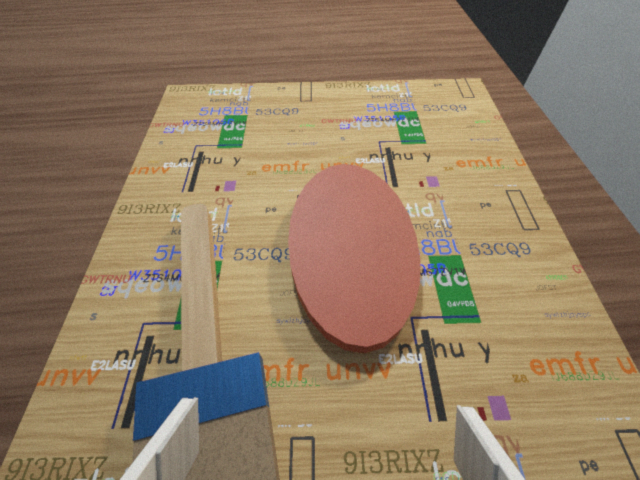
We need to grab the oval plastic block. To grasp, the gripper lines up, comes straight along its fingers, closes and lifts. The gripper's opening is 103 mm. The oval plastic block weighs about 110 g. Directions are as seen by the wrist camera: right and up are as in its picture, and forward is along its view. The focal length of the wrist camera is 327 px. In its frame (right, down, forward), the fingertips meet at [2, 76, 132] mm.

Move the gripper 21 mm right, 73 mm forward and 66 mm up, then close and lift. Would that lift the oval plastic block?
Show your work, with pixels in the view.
Open fingertips: [274, 254] and [439, 257]
Their height above the table: 15 mm
Way in: clear.
The fingers overlap it by 8 mm from their tips.
Width at the pads: 80 mm
Once gripped, the pads press on it about 15° from head-on.
Weight: about 110 g
Center of mass: [351, 243]
The pads can hold that.
Answer: Yes.

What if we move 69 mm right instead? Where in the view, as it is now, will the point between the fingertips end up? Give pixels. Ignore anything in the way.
[498, 428]

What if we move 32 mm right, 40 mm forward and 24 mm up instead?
[386, 338]
